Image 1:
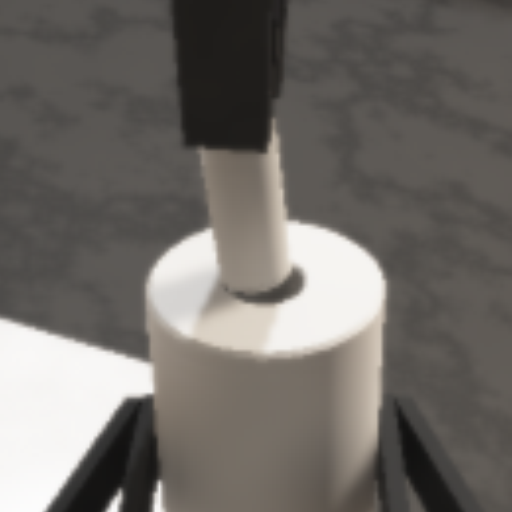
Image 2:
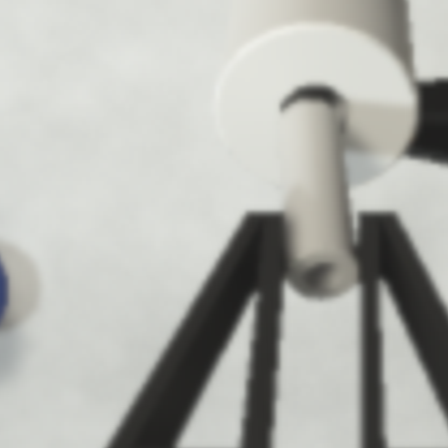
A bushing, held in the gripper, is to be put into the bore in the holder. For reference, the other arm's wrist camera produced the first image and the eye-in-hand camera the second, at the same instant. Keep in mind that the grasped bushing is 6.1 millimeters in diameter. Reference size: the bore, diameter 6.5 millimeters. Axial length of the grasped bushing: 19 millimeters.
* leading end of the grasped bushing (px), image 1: (255, 269)
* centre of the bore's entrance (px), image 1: (265, 279)
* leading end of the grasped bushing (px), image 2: (308, 125)
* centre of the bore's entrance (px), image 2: (316, 113)
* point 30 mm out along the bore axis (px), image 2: (305, 349)
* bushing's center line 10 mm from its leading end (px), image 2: (315, 197)
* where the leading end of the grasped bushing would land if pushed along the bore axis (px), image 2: (308, 121)
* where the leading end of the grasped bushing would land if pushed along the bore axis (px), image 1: (255, 274)
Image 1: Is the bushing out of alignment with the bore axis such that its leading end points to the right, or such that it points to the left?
right
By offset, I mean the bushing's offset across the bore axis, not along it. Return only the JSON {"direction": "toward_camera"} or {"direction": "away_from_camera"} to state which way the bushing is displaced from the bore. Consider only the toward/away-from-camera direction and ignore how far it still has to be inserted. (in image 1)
{"direction": "away_from_camera"}
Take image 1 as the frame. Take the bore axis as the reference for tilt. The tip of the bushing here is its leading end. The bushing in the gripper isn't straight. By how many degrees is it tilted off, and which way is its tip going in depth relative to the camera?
5°, tip away from the camera
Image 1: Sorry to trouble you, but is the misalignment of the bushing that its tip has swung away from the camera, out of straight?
Yes
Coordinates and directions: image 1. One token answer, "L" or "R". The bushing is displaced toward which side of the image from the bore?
L
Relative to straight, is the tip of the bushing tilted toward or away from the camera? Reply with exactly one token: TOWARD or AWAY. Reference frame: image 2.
TOWARD
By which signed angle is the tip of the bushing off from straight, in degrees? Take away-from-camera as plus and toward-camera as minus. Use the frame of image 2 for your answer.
-4°
